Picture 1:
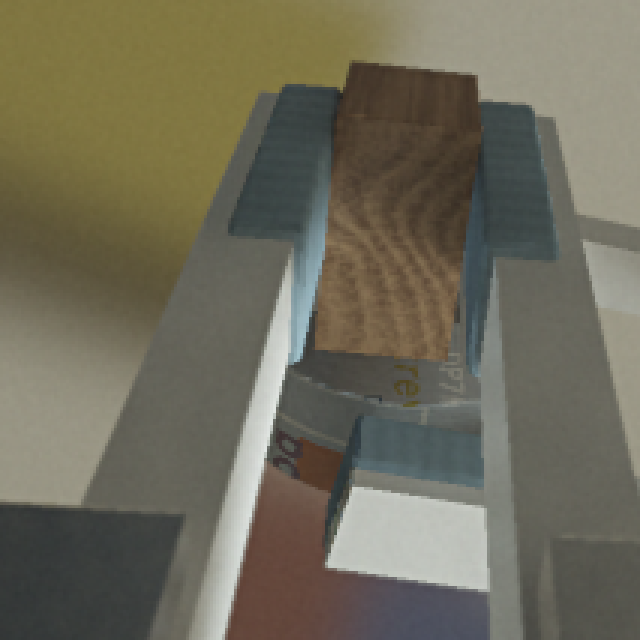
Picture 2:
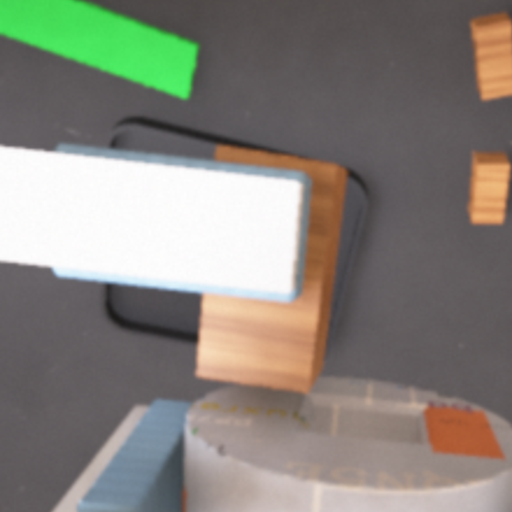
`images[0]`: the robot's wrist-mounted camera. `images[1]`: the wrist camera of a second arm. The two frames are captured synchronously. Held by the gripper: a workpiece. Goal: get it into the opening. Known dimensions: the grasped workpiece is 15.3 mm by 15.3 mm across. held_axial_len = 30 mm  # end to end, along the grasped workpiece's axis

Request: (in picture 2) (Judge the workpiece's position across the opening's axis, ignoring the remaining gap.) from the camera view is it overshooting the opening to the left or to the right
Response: to the left

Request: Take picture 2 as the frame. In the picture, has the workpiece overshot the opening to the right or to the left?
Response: It has overshot to the left.

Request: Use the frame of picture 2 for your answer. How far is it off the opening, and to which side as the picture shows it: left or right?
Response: 15.5 mm to the left

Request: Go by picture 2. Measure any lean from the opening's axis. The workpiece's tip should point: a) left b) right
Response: b

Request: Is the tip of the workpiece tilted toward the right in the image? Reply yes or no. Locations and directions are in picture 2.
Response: no

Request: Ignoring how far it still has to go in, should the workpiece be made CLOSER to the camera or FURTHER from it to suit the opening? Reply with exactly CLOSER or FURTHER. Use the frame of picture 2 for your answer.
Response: CLOSER
